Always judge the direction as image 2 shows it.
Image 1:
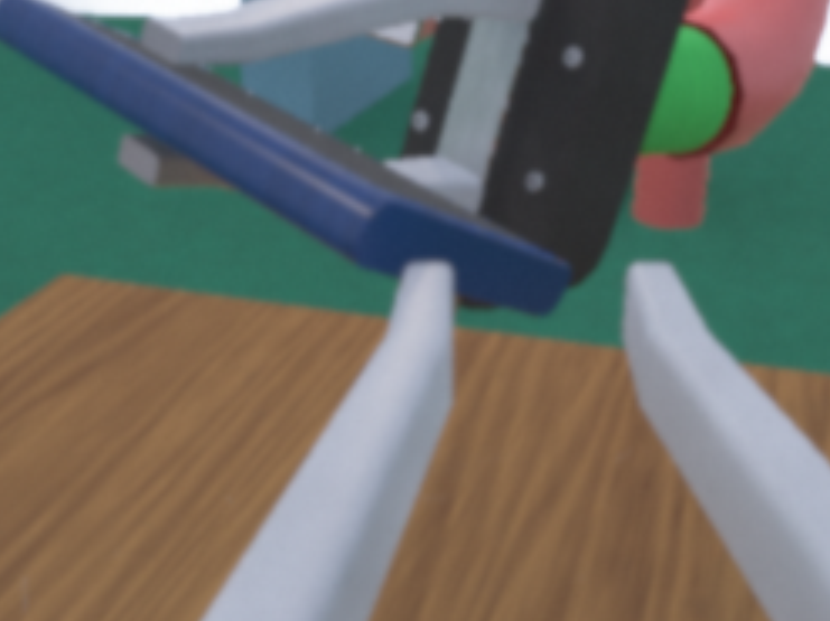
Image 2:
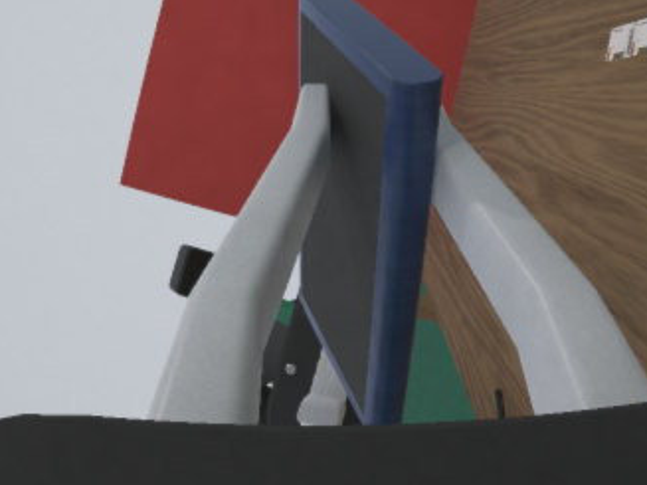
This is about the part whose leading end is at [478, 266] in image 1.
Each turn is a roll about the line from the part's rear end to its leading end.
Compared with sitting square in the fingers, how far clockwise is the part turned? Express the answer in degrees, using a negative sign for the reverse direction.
-19
